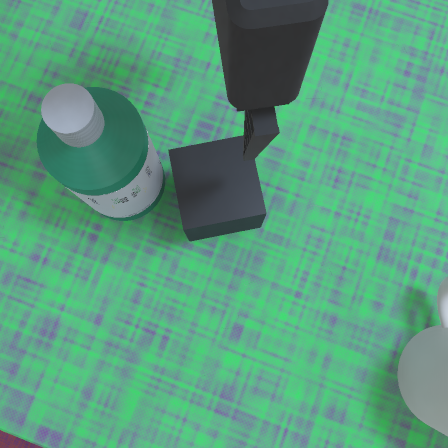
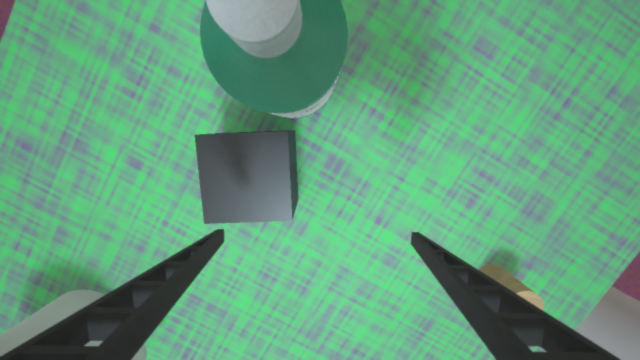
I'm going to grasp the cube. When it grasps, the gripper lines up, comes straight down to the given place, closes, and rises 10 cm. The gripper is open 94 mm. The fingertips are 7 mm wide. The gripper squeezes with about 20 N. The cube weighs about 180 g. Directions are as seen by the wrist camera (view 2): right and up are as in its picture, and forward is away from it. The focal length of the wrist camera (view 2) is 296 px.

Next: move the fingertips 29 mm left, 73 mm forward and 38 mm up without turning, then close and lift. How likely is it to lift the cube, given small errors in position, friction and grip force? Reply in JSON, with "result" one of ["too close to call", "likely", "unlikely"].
{"result": "too close to call"}

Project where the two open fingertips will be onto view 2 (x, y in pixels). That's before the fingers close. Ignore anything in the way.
(217, 166) and (342, 168)

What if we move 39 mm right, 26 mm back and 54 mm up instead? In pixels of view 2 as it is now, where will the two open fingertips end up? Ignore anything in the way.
(298, 117) and (523, 121)

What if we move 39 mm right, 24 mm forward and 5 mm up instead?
(305, 218) and (466, 221)

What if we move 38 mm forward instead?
(243, 224) and (392, 226)
